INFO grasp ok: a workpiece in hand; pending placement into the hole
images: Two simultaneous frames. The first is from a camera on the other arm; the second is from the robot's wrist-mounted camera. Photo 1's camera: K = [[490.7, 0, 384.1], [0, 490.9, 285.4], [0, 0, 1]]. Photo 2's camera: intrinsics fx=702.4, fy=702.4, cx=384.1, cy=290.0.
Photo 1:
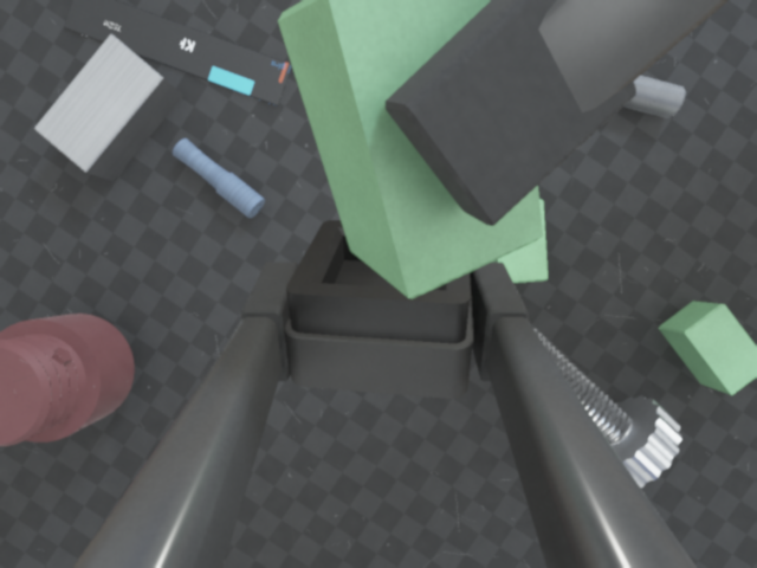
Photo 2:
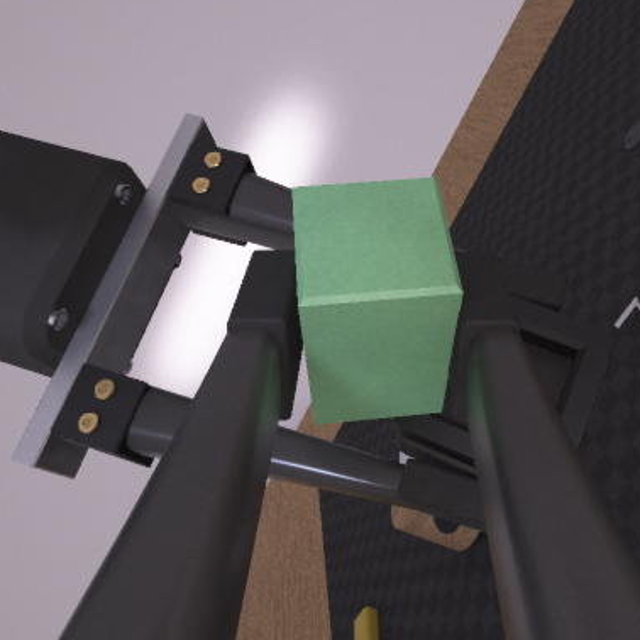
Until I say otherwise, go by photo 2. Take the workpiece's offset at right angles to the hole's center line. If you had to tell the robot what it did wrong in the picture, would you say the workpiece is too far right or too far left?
I'd say it's too far left.

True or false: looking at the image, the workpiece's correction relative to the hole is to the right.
True

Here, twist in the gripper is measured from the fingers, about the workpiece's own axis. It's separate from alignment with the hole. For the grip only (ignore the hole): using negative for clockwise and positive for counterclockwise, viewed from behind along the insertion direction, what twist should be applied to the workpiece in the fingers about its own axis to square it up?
-7°

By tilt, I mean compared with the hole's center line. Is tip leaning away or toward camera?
toward

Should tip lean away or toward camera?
away

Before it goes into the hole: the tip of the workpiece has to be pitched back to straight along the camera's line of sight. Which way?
Away from the lens

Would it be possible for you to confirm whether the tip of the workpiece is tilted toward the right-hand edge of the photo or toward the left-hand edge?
It is tilted toward the left-hand edge.

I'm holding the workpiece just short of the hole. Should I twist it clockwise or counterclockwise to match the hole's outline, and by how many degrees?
Clockwise, 32 degrees.

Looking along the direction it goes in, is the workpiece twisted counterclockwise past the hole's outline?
Yes.
